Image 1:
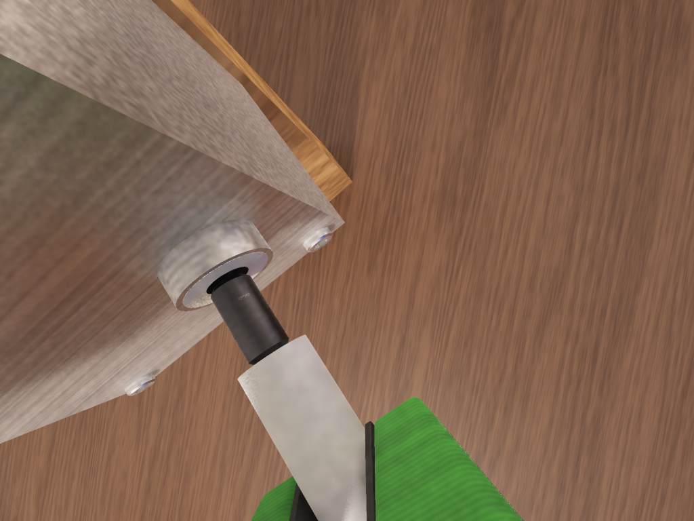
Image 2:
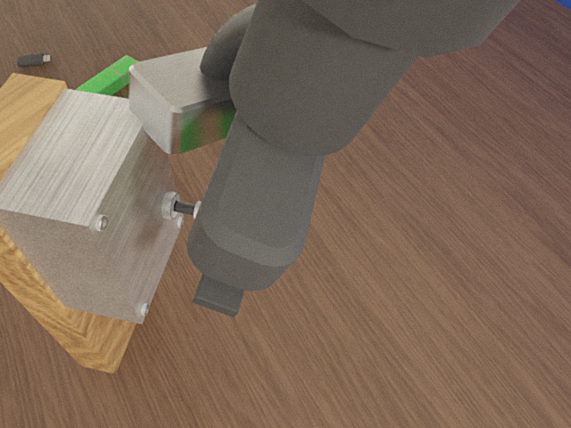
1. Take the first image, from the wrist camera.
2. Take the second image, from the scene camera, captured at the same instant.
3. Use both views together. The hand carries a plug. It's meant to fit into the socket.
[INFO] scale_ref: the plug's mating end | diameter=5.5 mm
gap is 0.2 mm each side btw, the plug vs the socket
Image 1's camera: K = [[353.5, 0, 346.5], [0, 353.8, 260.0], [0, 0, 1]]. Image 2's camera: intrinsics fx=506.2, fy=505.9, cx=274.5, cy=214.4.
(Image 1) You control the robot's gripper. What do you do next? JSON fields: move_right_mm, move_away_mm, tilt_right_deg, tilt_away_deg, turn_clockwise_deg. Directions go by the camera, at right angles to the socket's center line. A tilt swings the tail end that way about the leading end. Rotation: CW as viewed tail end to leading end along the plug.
{"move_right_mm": 0.1, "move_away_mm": -0.1, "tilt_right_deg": 2, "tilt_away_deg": 1, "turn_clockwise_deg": 0}
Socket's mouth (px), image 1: x=227, y=280
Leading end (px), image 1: x=228, y=282
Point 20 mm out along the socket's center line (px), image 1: x=317, y=417
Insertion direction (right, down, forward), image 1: [-0.58, -0.79, 0.17]
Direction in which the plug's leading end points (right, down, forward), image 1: [-0.56, -0.81, 0.20]
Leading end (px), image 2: x=175, y=206
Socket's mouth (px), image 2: x=175, y=206
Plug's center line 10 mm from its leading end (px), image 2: x=195, y=210
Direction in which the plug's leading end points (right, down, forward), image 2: [-0.97, -0.18, 0.16]
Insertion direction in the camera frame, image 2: [-0.97, -0.18, 0.13]
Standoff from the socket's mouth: 0.2 mm
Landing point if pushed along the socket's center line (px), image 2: x=175, y=206
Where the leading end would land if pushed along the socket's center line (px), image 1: x=227, y=280
